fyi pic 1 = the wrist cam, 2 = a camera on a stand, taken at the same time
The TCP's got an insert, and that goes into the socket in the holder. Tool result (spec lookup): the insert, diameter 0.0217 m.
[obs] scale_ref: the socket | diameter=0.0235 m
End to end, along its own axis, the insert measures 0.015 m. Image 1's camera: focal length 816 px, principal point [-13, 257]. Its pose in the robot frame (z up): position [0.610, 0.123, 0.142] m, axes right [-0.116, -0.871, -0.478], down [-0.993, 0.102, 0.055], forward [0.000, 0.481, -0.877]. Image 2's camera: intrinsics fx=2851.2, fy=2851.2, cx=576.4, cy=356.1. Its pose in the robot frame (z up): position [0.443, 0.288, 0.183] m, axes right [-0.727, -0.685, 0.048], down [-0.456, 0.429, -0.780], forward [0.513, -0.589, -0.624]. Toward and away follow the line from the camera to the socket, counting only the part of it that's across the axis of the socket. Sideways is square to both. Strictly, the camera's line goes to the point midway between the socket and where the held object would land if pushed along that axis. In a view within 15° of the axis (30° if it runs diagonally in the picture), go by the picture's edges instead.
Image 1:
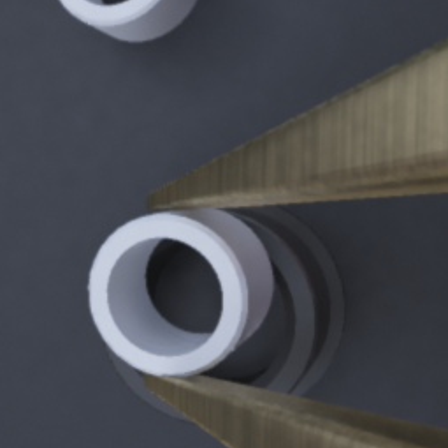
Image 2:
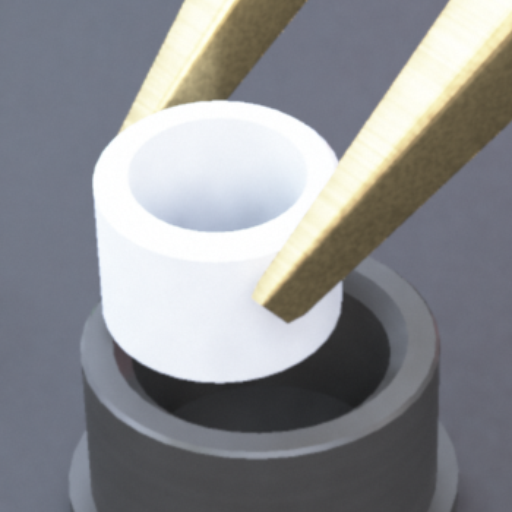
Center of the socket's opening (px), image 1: [200, 317]
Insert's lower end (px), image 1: [196, 280]
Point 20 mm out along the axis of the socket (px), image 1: [161, 336]
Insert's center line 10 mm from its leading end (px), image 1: [175, 291]
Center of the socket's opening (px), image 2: [261, 338]
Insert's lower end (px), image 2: [222, 299]
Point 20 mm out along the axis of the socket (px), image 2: [256, 156]
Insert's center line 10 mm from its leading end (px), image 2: [219, 217]
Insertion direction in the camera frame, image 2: [-0.05, 0.78, 0.62]
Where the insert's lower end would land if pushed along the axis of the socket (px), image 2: [222, 309]
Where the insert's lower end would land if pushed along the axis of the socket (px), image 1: [198, 279]

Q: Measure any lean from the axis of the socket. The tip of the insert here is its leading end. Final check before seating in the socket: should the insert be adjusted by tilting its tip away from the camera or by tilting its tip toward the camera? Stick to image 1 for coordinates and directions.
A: It should be adjusted by tilting its tip 4° away from the camera.

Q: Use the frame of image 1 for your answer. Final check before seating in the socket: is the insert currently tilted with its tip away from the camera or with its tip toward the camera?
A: It is tilted with its tip 4° toward the camera.

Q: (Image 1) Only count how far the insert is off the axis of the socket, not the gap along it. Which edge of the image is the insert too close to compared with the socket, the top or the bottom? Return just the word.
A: top

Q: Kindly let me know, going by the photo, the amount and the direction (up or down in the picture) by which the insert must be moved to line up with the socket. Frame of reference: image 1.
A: Down, 5 mm

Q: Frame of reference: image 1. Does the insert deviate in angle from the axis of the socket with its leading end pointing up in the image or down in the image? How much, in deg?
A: 3° up

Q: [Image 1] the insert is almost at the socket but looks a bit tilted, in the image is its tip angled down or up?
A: its tip is angled up.
